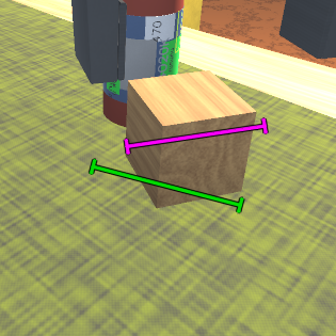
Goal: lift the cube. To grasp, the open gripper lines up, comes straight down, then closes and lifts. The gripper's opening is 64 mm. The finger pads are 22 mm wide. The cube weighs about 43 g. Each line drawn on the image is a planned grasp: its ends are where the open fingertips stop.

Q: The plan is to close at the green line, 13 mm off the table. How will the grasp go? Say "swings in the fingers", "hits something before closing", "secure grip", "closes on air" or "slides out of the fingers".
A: slides out of the fingers
